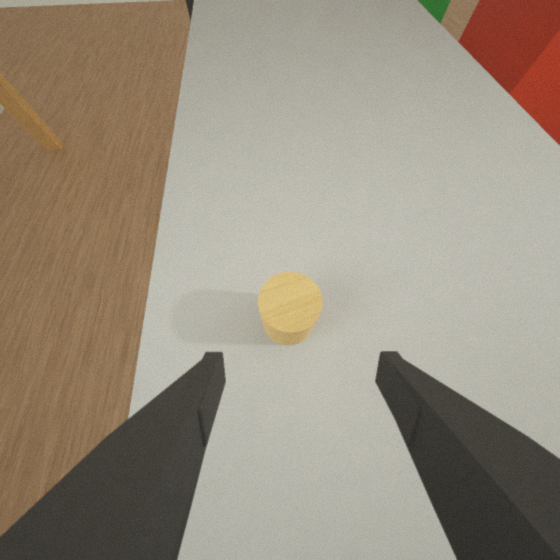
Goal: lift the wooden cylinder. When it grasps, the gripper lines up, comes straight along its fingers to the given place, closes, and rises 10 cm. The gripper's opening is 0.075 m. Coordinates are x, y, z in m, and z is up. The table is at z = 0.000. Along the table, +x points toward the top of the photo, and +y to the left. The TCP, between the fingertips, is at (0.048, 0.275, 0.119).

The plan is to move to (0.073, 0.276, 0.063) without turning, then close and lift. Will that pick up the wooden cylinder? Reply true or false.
false

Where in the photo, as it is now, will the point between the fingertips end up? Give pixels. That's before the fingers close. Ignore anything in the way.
(291, 339)

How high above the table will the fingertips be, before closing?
0.063 m

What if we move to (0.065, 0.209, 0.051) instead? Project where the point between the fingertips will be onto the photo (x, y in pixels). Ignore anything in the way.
(375, 352)

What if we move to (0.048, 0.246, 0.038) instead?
(328, 375)

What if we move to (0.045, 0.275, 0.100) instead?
(298, 377)

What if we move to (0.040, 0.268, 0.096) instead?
(309, 386)
